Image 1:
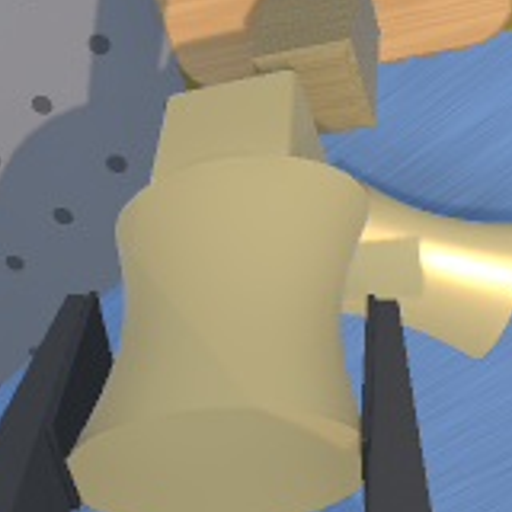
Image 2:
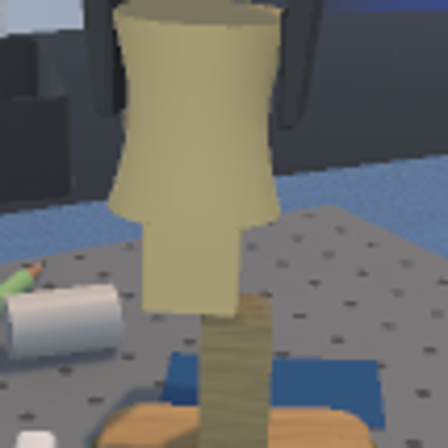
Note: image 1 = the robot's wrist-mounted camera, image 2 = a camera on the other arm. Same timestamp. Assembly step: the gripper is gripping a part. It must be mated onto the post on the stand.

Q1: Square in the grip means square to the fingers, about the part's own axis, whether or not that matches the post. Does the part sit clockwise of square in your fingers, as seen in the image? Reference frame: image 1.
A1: No

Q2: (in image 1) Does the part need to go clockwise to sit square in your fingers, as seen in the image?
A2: Yes

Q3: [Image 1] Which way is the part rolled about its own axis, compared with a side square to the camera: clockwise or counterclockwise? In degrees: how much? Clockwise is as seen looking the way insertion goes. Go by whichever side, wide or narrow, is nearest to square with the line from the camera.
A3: Counterclockwise, 23°

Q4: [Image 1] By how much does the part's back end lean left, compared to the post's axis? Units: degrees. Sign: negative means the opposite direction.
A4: -4

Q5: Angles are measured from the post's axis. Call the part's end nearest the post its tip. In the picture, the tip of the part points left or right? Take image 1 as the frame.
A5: left

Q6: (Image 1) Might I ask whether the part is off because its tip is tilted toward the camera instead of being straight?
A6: Yes

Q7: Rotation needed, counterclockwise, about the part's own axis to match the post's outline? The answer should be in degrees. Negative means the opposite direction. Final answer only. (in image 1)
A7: -1

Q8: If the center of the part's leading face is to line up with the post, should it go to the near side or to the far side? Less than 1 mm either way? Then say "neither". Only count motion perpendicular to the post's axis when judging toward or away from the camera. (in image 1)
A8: Near side
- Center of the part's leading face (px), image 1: (249, 134)
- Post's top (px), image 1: (312, 98)
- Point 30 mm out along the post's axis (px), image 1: (295, 209)
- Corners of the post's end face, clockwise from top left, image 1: (263, 72), (340, 57), (359, 124), (285, 137)
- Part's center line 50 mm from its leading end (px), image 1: (225, 368)
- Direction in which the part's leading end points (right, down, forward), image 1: [-0.05, -0.56, 0.83]
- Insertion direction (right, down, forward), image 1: [0.00, -0.50, 0.87]
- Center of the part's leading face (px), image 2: (190, 292)
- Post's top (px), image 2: (236, 304)
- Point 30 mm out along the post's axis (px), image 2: (240, 182)
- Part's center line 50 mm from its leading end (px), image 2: (199, 86)
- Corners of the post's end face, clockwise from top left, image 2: (210, 293), (263, 294), (264, 315), (209, 314)
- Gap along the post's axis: 4 mm
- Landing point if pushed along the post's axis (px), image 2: (190, 307)
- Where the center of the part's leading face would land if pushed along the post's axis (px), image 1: (252, 122)

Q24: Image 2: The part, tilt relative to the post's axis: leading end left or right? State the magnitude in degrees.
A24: Left, 2°

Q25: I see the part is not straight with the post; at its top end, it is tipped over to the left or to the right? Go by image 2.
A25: It is tipped to the right.
